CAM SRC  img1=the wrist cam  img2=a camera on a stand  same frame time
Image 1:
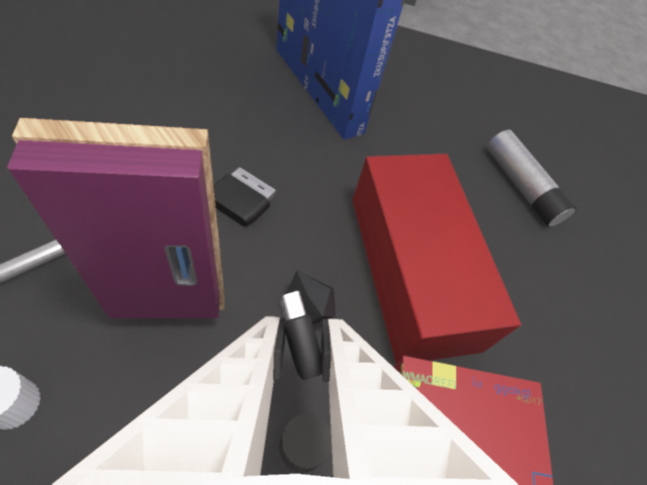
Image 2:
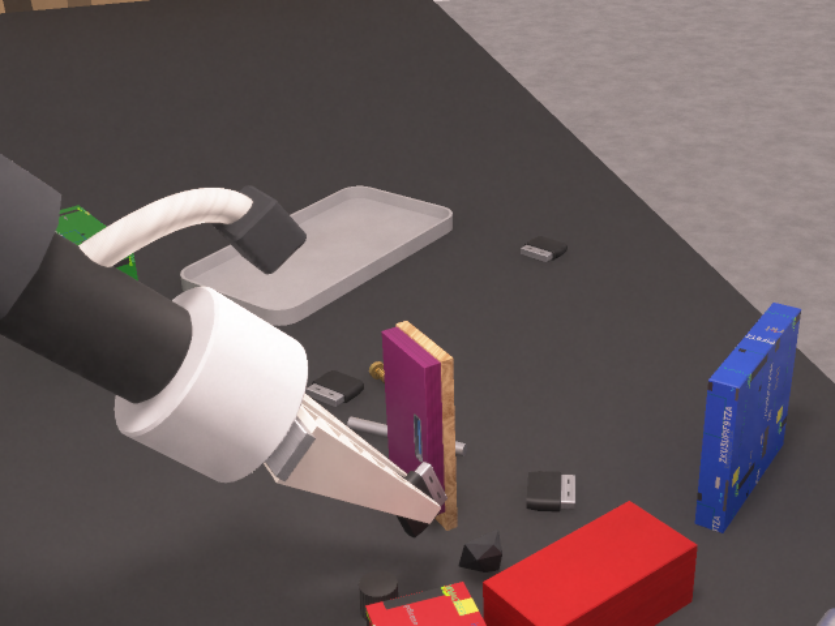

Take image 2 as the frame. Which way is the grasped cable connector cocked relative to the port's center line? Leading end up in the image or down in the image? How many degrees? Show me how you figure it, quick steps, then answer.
Leading end at x=435, y=480
20 mm back along its center line: x=410, y=508
If it were straight, that would be at x=400, y=493
The difference has a component of 17.6 px down in the image
At about 2.06 px/mm, that's 17.6 / 2.06 = 8.5 mm
Its back end leans asin(8.5 / 20) = 25° that way, so its leading end points up in the image
Answer: 25° up

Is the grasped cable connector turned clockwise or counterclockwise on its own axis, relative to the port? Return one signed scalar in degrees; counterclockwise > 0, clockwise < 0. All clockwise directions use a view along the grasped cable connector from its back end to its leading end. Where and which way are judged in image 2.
5

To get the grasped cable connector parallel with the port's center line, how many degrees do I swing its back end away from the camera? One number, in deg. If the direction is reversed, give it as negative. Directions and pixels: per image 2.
1

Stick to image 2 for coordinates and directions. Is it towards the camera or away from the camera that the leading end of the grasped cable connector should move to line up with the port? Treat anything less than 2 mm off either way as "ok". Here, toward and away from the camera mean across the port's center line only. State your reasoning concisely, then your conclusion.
Image 2: leading end at x=435, y=480, port at x=418, y=438
Image 1: leading end at x=288, y=296, port at x=182, y=266
Let g be the gap along the axis, d the offset away from image 2's camera, and s the offset downward in image 2
s ≈ 23.1 mm
In image 2 it looks -1.3 mm out along the axis: 0.92 g + 0.4 d - 0.01 s = -1.3
In image 1 it looks 36.1 mm across the axis (right is positive): -0.65 d + 0.76 s = 36.1
Solving: g = 11.2 mm, d = -28.5 mm
Answer: Away

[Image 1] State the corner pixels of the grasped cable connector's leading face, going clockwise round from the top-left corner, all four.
x=282, y=295, x=299, y=290, x=294, y=297, x=279, y=301

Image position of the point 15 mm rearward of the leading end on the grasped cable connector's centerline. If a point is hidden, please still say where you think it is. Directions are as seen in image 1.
x=300, y=339

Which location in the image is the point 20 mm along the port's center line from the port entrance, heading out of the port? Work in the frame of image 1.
x=175, y=321

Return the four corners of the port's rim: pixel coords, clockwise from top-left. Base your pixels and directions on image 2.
x=414, y=414, x=419, y=420, x=421, y=461, x=416, y=456

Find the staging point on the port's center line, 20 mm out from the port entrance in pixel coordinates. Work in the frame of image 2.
x=384, y=450

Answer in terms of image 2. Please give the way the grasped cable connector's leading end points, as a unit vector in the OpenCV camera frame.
[0.63, -0.63, 0.45]

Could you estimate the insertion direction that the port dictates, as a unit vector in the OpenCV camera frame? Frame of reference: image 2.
[0.86, -0.27, 0.43]

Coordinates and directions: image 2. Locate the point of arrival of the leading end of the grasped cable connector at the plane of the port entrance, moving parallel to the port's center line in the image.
x=454, y=473

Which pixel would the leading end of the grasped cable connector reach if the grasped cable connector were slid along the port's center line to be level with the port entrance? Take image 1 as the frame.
x=288, y=268
